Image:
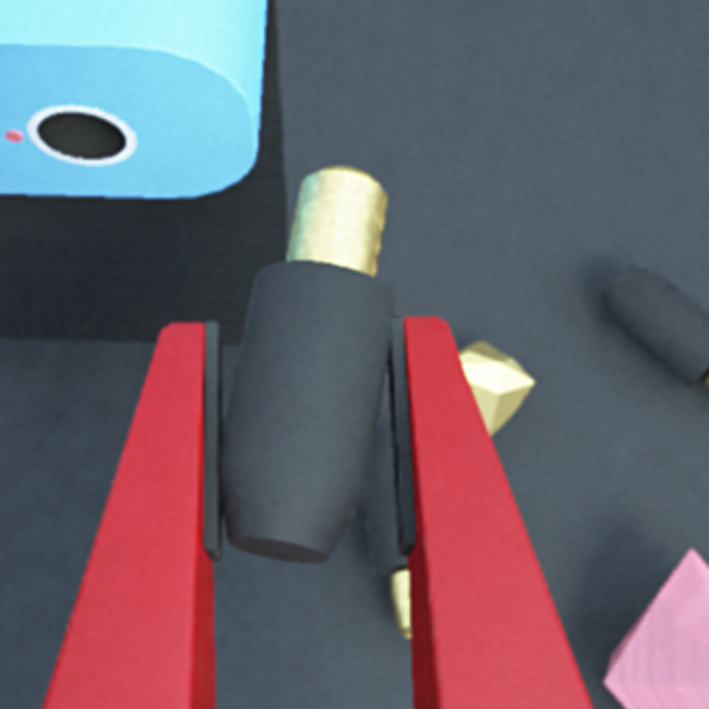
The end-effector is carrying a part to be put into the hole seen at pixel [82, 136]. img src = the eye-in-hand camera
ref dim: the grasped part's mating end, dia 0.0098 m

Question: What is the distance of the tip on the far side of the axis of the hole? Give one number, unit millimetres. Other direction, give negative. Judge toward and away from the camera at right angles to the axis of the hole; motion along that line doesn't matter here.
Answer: -6.1
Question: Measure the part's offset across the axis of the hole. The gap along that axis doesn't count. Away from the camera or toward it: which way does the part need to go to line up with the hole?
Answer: away
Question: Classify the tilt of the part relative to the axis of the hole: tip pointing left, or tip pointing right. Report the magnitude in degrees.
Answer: right, 7.7 degrees
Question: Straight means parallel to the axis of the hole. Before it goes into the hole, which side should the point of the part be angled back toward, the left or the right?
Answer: It should be angled back toward the left.
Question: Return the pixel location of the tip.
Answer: (345, 183)
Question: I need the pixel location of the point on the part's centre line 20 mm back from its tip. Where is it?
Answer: (316, 344)
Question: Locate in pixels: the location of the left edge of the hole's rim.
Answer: (36, 132)
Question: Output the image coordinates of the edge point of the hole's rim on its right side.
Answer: (127, 140)
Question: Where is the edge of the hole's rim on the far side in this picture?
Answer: (85, 159)
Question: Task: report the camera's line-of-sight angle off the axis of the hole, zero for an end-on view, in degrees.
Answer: 58.6 degrees
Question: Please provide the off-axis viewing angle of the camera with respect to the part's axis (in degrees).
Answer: 59.8 degrees
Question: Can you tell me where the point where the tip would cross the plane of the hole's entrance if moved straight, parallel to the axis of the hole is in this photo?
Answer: (347, 133)
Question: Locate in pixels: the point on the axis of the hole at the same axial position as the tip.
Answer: (76, 185)
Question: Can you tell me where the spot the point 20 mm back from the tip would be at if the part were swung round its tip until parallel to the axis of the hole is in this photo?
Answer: (341, 346)
